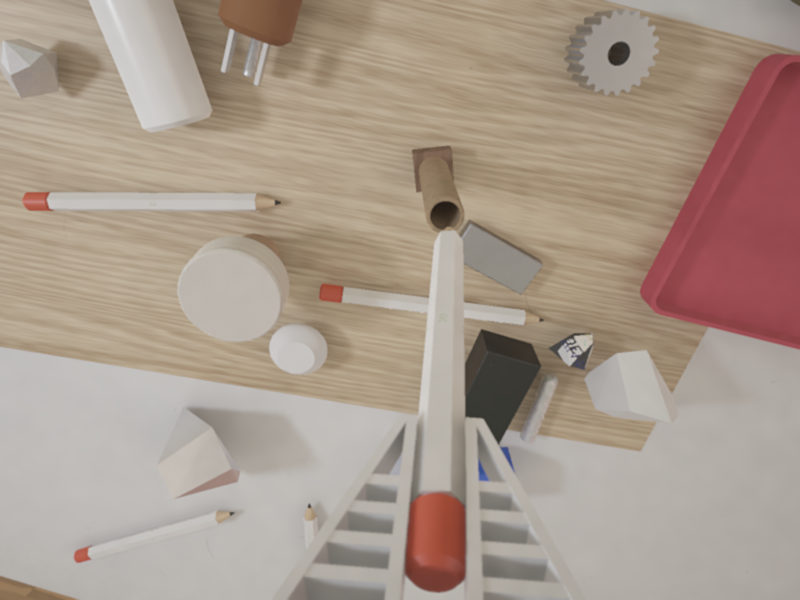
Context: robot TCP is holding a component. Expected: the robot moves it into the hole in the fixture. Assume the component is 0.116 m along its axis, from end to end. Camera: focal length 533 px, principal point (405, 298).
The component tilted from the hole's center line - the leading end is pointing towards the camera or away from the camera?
Towards

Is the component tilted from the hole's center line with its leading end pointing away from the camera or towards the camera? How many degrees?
3° towards

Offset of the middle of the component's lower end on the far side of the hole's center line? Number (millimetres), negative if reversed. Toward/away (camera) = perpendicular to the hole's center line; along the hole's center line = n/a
0.5

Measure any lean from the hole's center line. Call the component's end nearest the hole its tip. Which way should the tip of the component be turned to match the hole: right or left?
Left

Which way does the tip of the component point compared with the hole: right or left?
Right

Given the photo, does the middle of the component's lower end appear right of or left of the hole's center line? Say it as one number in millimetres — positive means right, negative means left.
0.4

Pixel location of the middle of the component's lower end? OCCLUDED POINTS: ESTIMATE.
(449, 227)

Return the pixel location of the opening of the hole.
(445, 215)

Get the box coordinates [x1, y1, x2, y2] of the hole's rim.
[429, 200, 460, 230]

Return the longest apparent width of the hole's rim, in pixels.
31

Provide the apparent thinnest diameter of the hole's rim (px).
29

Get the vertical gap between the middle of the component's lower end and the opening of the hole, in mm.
10.3

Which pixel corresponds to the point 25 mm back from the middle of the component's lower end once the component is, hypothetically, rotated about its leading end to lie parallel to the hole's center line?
(457, 256)

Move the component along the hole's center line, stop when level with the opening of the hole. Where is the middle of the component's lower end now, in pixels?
(446, 216)
